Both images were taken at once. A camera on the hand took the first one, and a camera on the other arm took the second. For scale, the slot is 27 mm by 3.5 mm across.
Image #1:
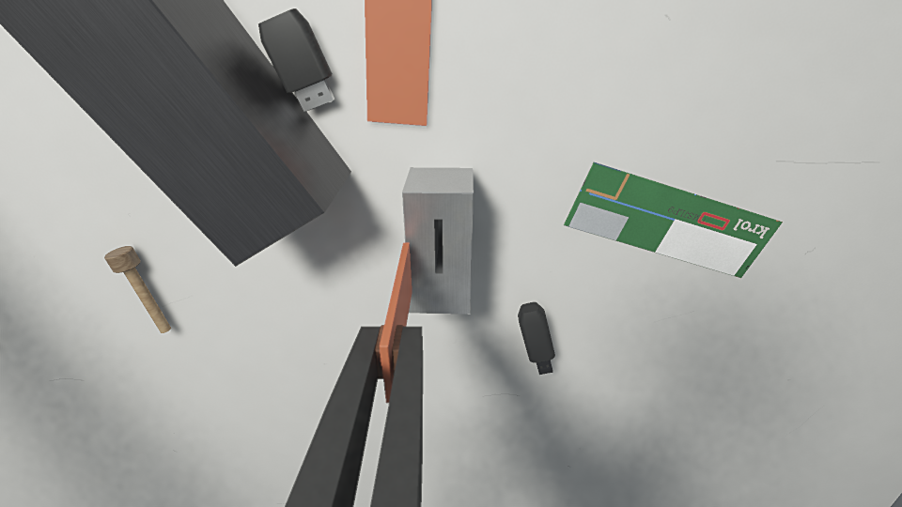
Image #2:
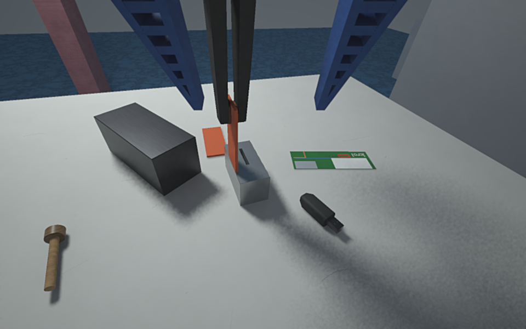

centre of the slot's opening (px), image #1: (438, 247)
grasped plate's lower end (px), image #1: (407, 267)
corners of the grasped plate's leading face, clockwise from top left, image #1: (403, 242), (409, 242), (412, 291), (406, 291)
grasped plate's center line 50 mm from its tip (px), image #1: (392, 347)
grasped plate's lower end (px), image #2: (233, 163)
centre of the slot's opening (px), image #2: (243, 156)
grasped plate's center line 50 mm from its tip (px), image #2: (231, 117)
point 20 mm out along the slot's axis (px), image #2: (243, 139)
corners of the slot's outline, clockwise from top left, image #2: (238, 148), (241, 148), (249, 164), (246, 164)
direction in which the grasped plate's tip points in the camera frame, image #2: [-0.06, 0.73, 0.68]
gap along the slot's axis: 2.1 mm
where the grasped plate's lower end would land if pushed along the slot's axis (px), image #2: (233, 164)
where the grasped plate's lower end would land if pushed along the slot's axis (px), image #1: (408, 265)
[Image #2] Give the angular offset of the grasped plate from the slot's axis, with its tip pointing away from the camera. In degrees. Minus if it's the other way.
2
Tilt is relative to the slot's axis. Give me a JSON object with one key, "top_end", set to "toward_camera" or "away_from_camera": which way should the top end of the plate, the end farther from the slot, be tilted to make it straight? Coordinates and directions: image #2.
{"top_end": "away_from_camera"}
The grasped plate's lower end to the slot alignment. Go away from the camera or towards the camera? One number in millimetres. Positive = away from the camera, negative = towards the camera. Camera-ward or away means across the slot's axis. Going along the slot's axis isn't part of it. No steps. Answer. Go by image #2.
12.7
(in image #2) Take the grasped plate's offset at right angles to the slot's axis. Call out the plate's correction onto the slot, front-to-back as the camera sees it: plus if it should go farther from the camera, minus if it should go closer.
+12.7 mm
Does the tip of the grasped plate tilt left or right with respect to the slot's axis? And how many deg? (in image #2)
left, 1 degree
